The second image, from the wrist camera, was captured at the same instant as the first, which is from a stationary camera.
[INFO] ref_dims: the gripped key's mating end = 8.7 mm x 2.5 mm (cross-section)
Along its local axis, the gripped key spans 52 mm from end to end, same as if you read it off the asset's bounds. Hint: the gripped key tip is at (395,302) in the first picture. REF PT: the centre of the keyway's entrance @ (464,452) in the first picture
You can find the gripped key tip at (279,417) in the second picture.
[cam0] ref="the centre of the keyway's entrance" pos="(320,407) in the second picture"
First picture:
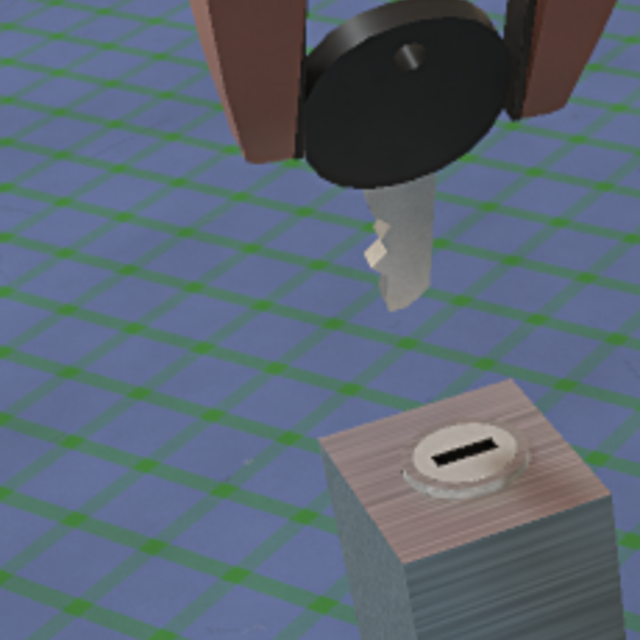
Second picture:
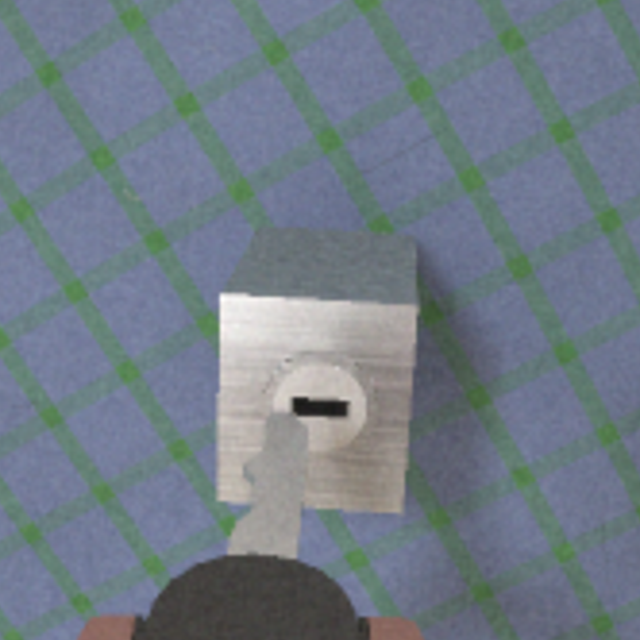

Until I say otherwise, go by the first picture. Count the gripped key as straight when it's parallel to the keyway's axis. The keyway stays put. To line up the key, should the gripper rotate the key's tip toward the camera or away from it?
Rotate the tip 25° toward the camera.
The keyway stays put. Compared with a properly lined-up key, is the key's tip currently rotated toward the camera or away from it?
The tip is rotated 25° away from the camera.
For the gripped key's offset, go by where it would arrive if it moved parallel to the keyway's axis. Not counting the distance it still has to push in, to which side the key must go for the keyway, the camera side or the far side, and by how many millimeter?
To the camera side, 4.6 mm.
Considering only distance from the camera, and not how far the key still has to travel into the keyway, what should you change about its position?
Move it closer to the camera
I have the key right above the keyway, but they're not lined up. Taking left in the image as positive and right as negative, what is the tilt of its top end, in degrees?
-7°
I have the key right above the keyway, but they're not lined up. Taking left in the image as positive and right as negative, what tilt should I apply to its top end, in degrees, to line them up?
7°
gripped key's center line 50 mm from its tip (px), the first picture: (404,23)
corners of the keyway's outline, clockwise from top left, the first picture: (430,457), (490,437), (499,447), (438,467)
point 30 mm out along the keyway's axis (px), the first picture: (434,260)
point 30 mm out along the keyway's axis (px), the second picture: (306,481)
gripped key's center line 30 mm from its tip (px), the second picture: (258,589)
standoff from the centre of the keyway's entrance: 22.3 mm
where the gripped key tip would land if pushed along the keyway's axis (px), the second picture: (293,369)
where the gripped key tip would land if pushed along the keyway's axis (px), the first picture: (419,441)
